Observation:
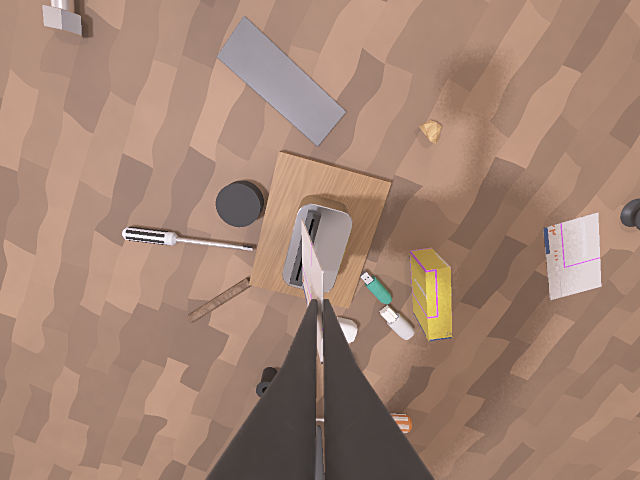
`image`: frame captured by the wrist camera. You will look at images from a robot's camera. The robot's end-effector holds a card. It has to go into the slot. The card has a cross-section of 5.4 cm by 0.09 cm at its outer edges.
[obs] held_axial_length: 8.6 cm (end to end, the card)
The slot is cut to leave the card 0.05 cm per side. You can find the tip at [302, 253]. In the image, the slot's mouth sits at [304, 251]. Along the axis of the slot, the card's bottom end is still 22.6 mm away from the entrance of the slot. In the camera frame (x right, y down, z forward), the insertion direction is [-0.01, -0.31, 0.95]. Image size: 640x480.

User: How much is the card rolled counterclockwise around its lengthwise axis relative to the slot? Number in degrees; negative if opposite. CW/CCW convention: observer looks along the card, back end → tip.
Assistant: 15

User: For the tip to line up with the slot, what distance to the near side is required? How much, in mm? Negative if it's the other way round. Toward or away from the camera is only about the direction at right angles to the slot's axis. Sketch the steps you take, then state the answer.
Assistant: Tip at [302, 253], slot at [304, 251]
Gap along the axis ≈ 22.6 mm
Pushed straight in, it lands at [303, 243]
Its miss has a component of 7.2 px to the near side
Scale that way ≈ 1.16 px/mm
Offset = 7.2 / 1.16 = 6.2 mm
Answer: -6.2

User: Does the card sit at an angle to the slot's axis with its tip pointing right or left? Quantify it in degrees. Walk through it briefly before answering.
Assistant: Tip at [302, 253]
50 mm back along its center line: [312, 285]
If it were straight, that would be at [299, 283]
The difference has a component of 13.3 px right
At about 1.68 px/mm, that's 13.3 / 1.68 = 7.9 mm
Its back end leans asin(7.9 / 50) = 9° that way, so its tip points left
Answer: left, 9°

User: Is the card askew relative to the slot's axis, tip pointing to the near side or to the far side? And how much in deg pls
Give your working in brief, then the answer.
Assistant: Tip at [302, 253]
50 mm back along its center line: [312, 285]
If it were straight, that would be at [299, 283]
The difference has a component of 1.4 px to the far side
At about 1.52 px/mm, that's 1.4 / 1.52 = 0.9 mm
Its back end leans asin(0.9 / 50) = 1° that way, so its tip points to the near side
Answer: near side, 1°

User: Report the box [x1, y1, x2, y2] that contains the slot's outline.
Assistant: [295, 219, 314, 280]

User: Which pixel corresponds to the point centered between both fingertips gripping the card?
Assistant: [319, 305]

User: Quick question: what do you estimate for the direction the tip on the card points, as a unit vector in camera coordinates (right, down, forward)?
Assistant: [-0.16, -0.34, 0.92]
